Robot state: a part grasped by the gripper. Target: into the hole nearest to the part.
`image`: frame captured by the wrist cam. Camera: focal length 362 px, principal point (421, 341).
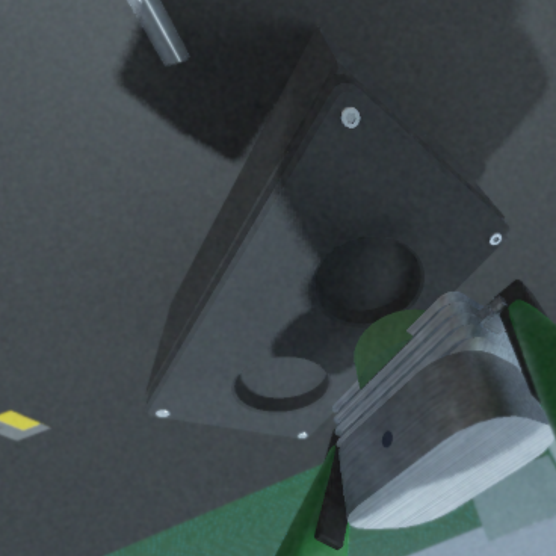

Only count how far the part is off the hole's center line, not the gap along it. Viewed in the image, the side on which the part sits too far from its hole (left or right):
Right
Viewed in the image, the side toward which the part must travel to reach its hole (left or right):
Left
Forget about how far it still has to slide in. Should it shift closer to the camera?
Yes
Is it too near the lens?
No
